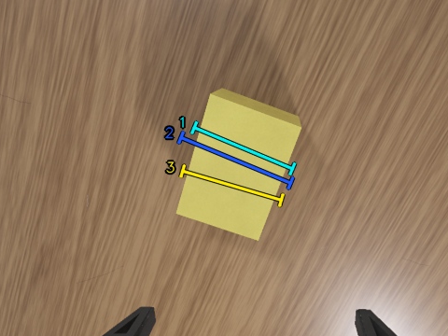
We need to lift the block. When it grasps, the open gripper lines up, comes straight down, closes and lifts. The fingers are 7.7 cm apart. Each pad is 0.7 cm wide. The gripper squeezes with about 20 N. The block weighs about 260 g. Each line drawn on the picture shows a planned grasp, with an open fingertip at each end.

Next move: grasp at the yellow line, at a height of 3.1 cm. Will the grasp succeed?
Yes.
